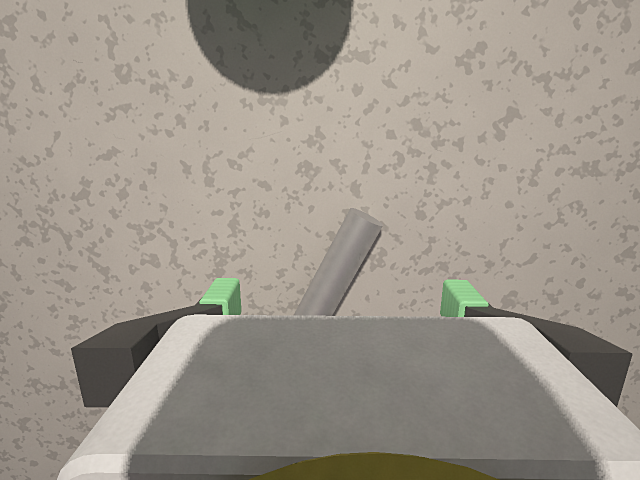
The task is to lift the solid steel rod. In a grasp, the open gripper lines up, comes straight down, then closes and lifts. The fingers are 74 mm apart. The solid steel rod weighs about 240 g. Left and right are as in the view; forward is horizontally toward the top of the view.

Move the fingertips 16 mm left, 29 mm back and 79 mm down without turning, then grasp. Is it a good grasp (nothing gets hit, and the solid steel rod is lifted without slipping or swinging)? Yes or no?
Yes

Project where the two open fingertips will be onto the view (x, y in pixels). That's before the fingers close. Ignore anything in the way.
[245, 281] and [369, 281]
